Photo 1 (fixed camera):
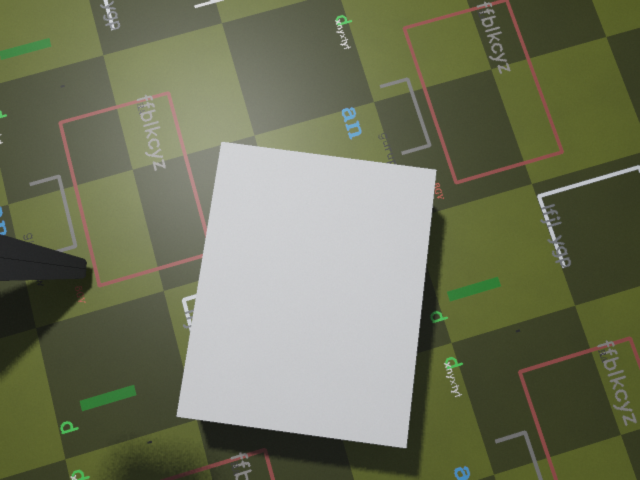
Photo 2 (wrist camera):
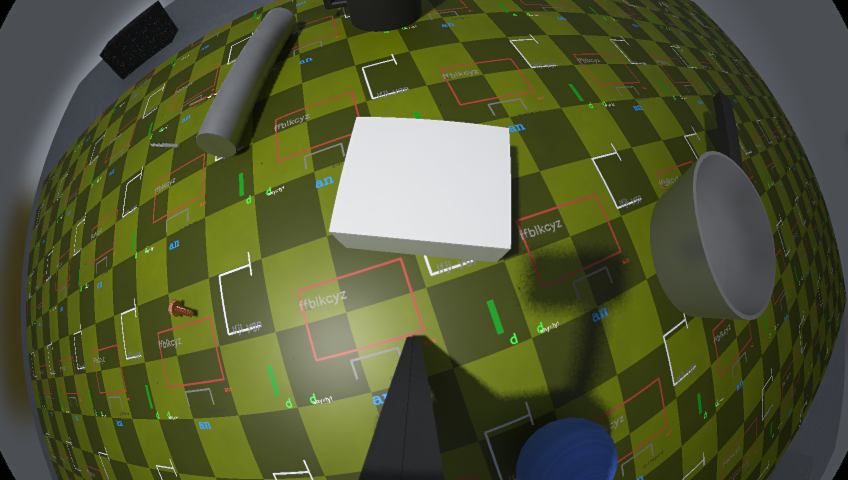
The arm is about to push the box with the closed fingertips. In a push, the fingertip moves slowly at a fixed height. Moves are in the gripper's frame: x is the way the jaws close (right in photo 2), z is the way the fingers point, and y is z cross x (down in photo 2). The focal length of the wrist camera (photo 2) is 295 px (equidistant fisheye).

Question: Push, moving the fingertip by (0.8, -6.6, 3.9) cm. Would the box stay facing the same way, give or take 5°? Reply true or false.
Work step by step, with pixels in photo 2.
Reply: The push goes from (413, 340) to (425, 224).
In photo 2, it goes mostly up.
The center of mass is at (426, 186). Projected to the push's height, it's at (426, 195).
The push's line passes through the center of mass.
Pushing up, through the center of mass, slides it with almost no turn.
Answer: true

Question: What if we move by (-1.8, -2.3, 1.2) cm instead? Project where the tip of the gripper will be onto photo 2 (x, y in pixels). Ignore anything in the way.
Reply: (384, 300)

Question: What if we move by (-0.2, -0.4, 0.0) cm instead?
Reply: (411, 335)
